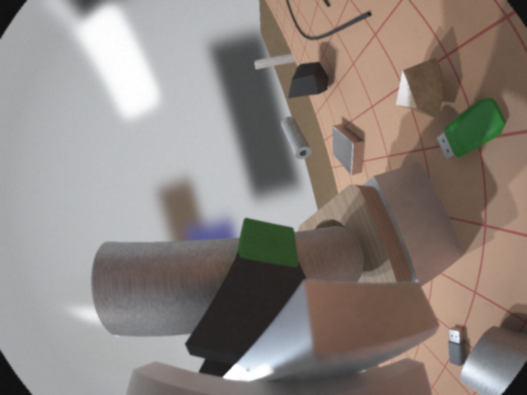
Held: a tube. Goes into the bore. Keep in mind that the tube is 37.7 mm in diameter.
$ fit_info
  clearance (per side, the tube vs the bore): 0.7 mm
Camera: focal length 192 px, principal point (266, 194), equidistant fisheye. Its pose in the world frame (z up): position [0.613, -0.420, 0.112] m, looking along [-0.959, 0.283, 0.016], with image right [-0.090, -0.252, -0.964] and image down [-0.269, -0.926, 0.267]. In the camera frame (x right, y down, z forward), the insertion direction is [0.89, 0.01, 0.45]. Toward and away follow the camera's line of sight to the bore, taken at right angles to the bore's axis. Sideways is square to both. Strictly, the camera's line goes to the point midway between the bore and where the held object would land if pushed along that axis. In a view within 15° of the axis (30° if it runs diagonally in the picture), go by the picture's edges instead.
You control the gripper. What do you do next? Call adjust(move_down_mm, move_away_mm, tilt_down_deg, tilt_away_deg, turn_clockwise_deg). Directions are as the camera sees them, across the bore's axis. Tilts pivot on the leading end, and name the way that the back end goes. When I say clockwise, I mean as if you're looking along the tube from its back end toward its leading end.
adjust(-7.1, 12.2, 0, -1, 0)
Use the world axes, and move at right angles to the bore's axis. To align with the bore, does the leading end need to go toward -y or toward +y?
+y
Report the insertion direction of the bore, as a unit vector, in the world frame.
[-0.52, -0.11, -0.85]
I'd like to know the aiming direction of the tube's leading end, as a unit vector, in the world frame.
[-0.51, -0.10, -0.86]
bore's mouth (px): (330, 248)
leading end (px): (337, 258)
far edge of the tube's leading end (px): (317, 262)
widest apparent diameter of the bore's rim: 59 px
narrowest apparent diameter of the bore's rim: 41 px
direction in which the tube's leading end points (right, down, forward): [0.90, 0.00, 0.44]
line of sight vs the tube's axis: 45.0°
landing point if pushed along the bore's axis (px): (346, 255)
